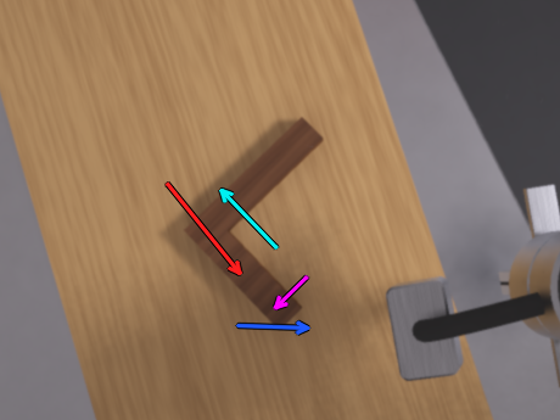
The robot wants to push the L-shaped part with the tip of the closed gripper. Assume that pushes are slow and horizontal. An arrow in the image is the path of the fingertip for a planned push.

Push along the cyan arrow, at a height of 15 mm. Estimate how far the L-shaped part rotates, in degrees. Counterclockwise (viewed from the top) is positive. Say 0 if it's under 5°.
0
